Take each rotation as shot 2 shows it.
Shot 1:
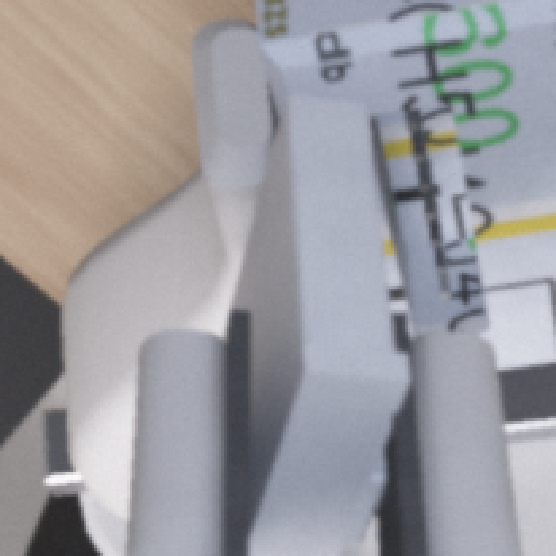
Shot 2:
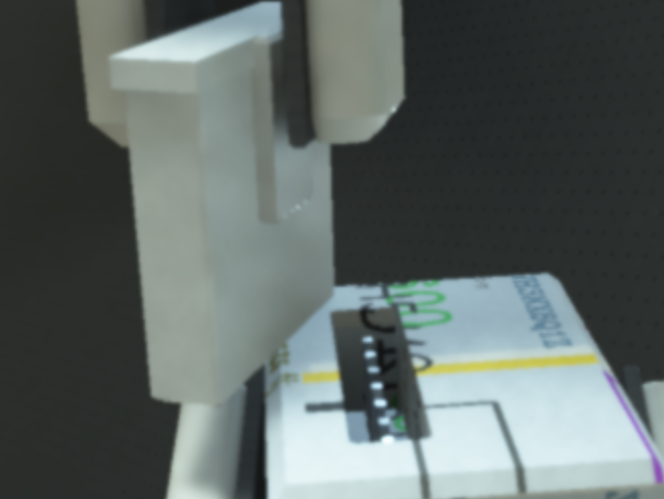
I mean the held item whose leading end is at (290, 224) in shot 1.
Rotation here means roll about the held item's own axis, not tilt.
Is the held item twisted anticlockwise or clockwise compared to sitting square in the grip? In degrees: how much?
10 degrees clockwise
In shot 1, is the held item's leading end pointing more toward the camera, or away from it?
Away
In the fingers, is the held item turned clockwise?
Yes
